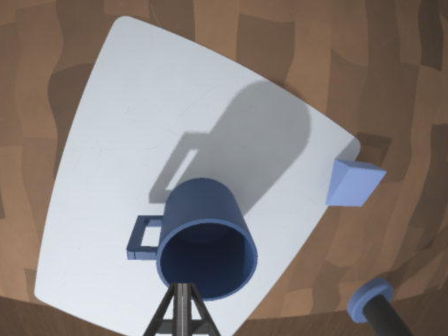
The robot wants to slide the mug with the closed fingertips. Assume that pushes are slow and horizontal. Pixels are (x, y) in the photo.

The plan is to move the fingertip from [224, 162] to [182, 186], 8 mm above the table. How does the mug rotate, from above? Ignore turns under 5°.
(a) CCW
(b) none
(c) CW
a
